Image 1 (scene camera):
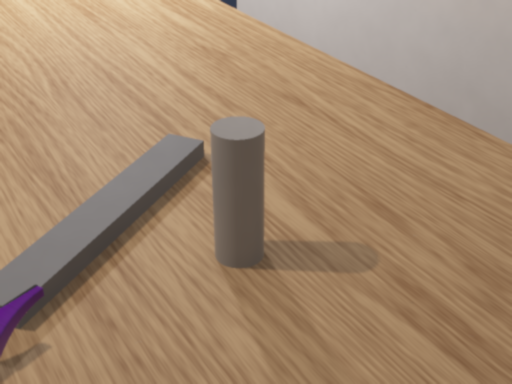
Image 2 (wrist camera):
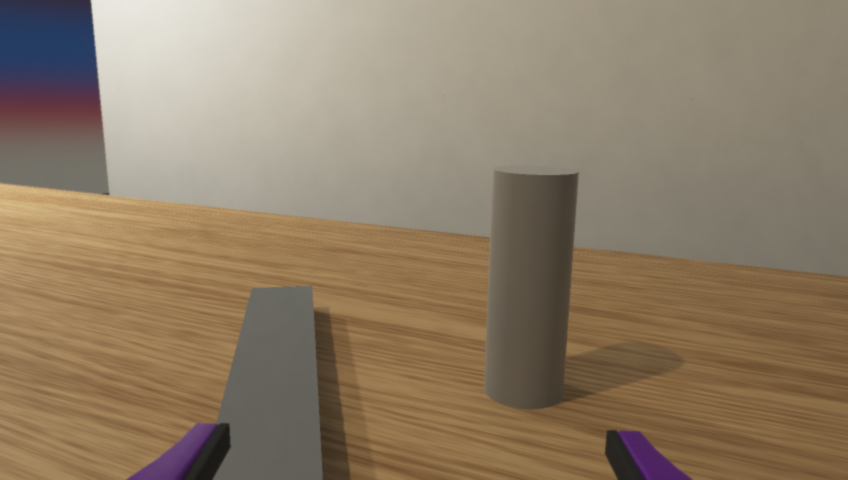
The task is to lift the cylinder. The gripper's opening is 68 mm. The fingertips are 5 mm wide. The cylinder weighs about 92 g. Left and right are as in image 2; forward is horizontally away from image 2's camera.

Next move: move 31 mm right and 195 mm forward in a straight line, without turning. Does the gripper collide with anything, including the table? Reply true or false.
true
